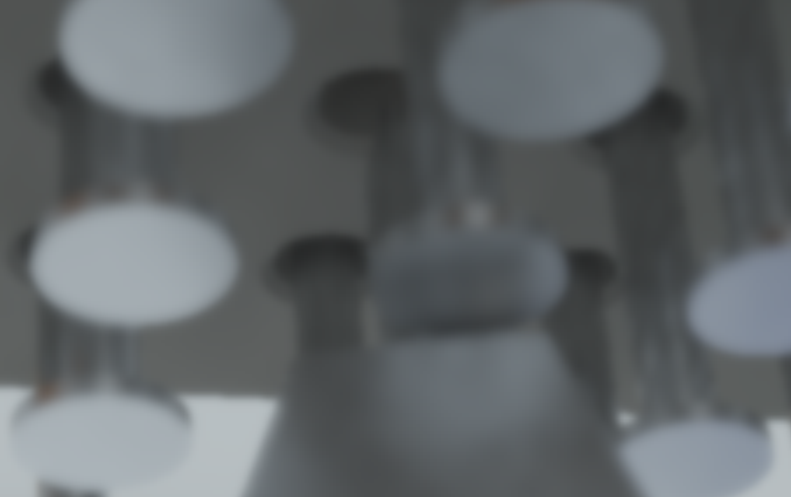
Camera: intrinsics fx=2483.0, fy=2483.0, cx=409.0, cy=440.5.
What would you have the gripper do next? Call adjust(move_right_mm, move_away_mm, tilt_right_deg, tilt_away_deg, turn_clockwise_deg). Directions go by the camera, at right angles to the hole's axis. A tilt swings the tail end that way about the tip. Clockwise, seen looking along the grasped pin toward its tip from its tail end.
adjust(-0.9, 0.7, -1, 6, 0)
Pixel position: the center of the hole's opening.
(372, 113)
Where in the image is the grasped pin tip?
(390, 104)
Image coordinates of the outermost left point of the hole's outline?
(316, 118)
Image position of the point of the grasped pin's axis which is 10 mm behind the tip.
(410, 265)
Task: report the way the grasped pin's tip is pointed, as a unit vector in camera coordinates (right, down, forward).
[-0.09, -0.79, 0.60]
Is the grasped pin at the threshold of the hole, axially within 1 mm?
yes
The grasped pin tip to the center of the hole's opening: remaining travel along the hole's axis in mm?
0.2 mm
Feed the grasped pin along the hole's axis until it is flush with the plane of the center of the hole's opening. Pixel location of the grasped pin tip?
(390, 101)
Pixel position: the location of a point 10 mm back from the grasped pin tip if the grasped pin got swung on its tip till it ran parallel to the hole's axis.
(406, 280)
